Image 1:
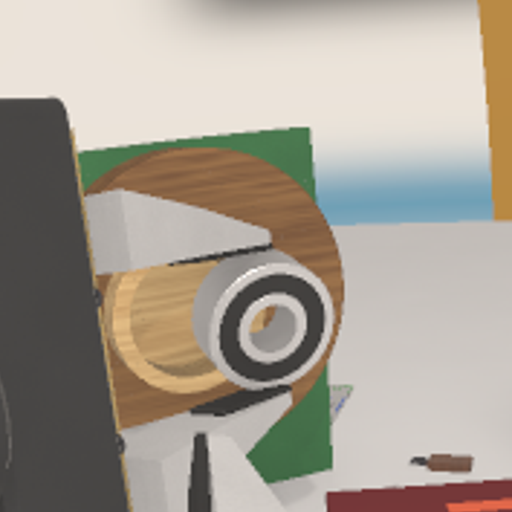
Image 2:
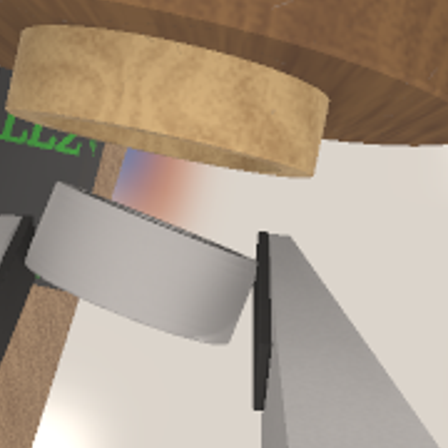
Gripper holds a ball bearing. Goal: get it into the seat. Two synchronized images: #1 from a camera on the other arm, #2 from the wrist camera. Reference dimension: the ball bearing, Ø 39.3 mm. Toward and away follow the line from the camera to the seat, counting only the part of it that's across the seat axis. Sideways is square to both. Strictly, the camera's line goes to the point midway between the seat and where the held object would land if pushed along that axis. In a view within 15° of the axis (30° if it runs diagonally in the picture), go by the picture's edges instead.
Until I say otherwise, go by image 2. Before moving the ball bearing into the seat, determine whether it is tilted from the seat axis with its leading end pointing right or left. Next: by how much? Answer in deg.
Right, 10.4 degrees

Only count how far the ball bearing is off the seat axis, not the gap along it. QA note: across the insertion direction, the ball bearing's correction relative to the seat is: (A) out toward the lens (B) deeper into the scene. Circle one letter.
A

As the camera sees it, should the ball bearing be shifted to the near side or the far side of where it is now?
the near side
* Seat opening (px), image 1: (191, 315)
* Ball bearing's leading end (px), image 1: (253, 310)
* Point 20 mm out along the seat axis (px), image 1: (213, 327)
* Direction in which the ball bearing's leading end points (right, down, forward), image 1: [-0.27, -0.43, 0.86]
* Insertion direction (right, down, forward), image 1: [-0.26, -0.26, 0.93]
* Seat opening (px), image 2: (161, 146)
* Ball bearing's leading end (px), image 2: (160, 222)
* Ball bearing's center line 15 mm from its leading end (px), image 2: (128, 299)
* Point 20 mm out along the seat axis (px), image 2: (135, 267)
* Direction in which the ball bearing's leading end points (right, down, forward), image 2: [0.38, -0.93, 0.03]
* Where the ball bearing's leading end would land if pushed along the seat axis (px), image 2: (174, 155)
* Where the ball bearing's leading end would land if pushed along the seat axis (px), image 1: (238, 303)
